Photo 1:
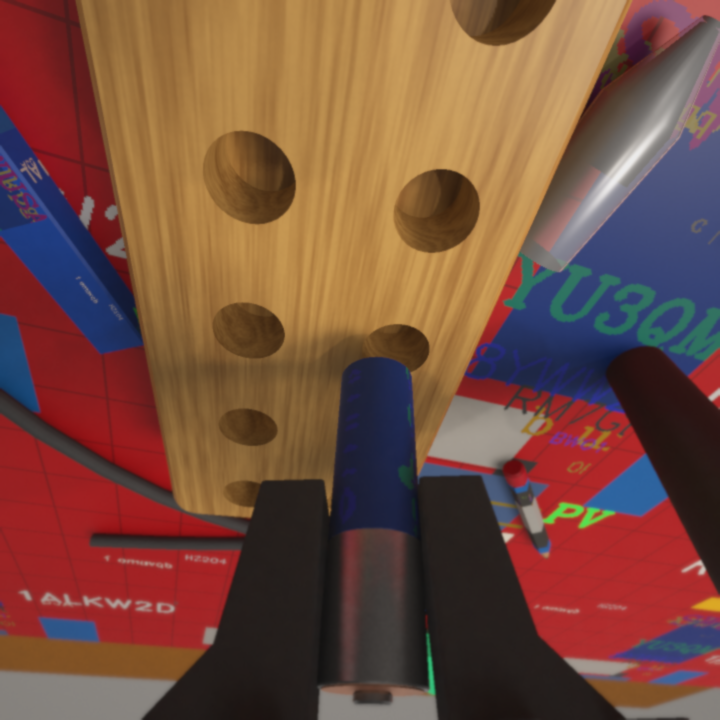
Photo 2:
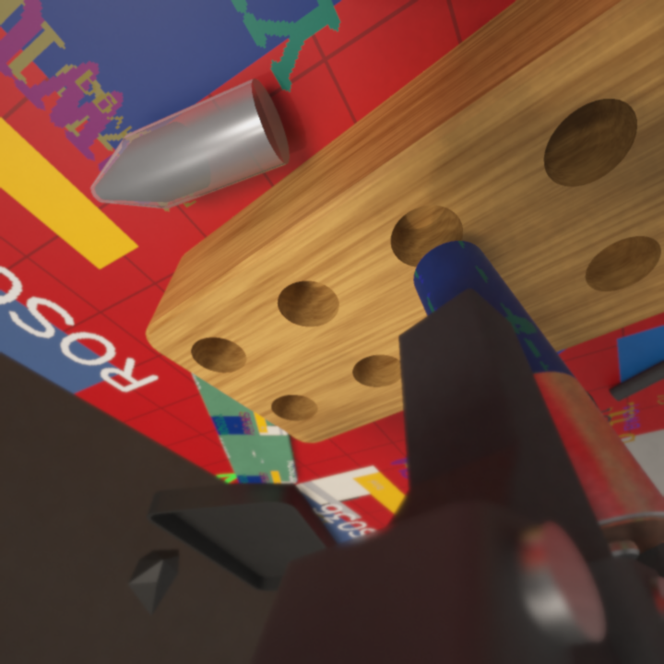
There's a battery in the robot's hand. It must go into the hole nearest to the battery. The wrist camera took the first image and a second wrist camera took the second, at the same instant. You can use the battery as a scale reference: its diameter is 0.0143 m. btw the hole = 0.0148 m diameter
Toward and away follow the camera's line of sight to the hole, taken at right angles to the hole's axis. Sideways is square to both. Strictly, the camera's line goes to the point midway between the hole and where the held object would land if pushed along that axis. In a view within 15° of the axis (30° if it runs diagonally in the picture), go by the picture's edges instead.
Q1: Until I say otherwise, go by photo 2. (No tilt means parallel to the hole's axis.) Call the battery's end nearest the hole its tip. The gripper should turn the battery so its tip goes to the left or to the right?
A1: So the tip goes to the right.

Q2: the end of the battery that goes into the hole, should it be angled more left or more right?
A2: right

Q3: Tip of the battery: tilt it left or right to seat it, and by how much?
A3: Right by 7°

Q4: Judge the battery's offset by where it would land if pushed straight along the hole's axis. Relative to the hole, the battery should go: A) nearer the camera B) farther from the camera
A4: A

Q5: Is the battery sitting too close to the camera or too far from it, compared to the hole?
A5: Too far

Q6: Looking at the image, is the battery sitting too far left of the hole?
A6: No

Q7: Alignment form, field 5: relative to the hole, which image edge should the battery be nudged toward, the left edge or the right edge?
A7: Left edge
